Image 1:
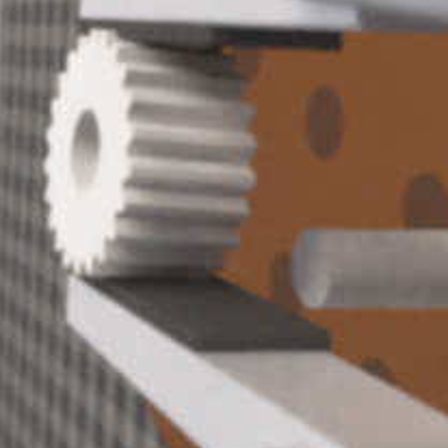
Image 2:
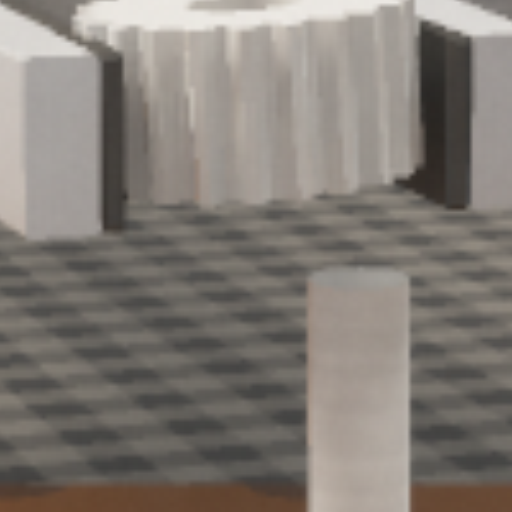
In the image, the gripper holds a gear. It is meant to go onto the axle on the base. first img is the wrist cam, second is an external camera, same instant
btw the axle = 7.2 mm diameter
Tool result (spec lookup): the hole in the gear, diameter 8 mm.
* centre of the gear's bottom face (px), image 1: (199, 160)
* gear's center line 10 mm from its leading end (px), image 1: (100, 152)
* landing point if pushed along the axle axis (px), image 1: (288, 162)
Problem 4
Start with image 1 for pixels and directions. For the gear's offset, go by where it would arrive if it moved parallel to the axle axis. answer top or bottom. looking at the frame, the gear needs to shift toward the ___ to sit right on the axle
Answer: bottom
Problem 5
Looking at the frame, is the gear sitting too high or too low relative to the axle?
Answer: Too high
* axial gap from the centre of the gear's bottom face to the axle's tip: 9.3 mm
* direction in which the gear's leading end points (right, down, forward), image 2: [0.06, 0.98, 0.21]
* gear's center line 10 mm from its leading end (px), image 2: (246, 24)
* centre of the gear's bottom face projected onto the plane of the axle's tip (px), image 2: (256, 303)
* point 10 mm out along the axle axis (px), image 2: (359, 139)
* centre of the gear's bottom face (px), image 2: (255, 170)
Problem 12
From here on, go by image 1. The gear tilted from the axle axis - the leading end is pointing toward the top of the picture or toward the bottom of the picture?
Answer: down
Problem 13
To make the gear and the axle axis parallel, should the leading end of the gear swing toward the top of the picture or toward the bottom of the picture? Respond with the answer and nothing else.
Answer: up
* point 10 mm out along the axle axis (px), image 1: (210, 268)
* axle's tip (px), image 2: (359, 278)
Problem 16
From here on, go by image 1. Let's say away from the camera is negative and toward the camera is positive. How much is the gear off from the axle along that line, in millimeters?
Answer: -3.6 mm
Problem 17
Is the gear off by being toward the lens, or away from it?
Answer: Away from the lens, 3.6 mm.
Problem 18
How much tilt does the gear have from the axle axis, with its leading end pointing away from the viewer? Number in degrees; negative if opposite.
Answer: +1
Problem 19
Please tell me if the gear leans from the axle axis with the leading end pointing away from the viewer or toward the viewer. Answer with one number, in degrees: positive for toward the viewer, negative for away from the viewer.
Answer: -1
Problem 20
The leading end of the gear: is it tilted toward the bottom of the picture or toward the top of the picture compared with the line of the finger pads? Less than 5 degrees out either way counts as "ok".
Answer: ok
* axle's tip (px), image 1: (310, 268)
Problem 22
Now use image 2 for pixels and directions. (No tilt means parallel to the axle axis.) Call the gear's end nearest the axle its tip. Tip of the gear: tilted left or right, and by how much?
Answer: Right by 4°
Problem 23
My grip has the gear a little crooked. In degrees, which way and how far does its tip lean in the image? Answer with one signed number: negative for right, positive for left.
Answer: -4°
